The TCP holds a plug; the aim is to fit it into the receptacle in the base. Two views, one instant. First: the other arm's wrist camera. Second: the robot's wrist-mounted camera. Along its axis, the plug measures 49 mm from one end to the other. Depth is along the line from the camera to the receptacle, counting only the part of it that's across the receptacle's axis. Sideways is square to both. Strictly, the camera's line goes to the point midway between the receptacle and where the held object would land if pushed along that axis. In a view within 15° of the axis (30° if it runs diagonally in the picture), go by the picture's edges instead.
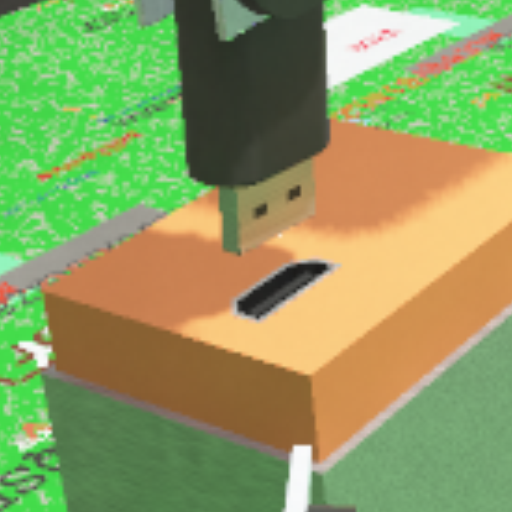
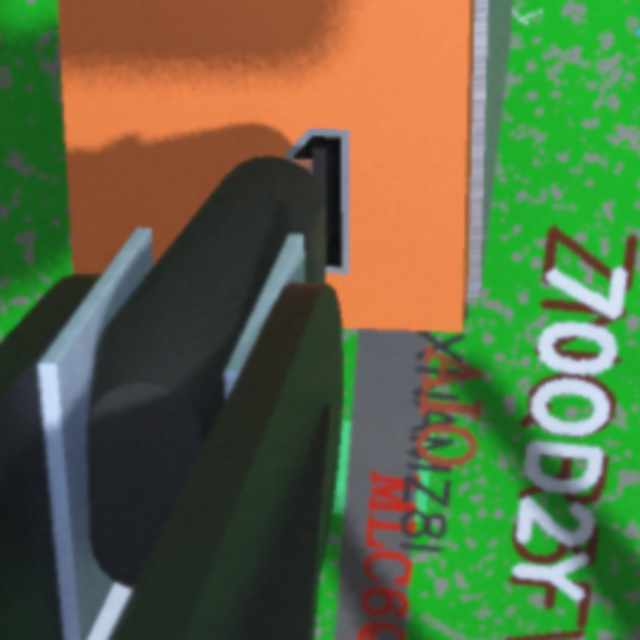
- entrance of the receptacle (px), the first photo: (280, 287)
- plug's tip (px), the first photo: (264, 231)
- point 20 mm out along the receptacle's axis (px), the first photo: (262, 131)
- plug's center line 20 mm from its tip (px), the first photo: (254, 68)
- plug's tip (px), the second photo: (289, 227)
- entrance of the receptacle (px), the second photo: (318, 201)
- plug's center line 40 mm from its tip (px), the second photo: (183, 418)
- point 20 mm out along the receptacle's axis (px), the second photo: (279, 285)
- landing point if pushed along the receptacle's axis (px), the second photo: (302, 200)
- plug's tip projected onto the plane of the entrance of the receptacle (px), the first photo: (270, 284)
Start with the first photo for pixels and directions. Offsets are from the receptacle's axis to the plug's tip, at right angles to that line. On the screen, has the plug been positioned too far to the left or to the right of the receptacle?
It has been positioned too far to the left.
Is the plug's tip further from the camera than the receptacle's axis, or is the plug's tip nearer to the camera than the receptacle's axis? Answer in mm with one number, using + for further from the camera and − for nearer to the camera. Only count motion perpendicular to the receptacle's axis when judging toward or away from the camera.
1.1
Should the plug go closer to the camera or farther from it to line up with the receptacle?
Closer
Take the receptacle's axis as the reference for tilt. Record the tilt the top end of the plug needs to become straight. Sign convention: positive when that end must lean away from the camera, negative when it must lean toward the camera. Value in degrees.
-2.3°
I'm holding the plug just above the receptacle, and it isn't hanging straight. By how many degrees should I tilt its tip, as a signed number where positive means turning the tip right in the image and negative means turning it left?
3.1°
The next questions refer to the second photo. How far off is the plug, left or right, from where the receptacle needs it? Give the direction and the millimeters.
1.5 mm left
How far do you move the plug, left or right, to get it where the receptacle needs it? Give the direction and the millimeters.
1.5 mm right
